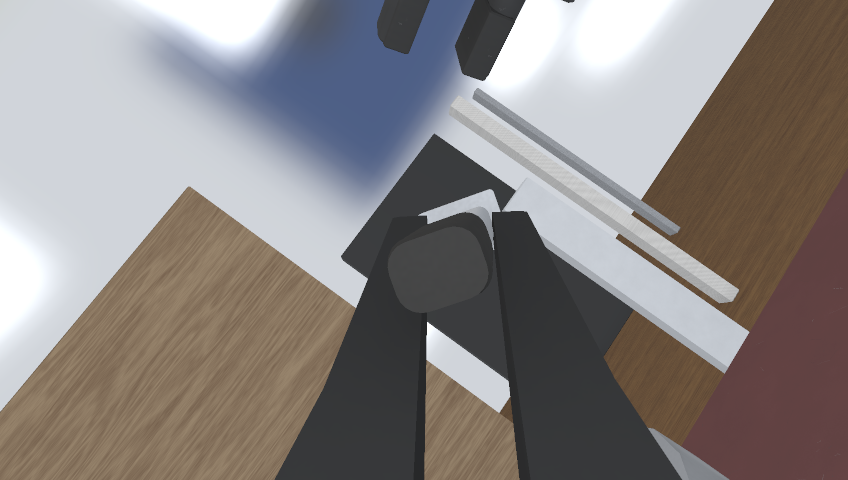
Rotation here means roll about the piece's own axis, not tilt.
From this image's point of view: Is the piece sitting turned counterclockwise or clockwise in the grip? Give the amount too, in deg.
17 deg counterclockwise

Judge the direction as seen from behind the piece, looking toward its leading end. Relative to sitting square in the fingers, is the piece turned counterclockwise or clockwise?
counterclockwise

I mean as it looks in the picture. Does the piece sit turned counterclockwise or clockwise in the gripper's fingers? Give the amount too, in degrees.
17 deg counterclockwise
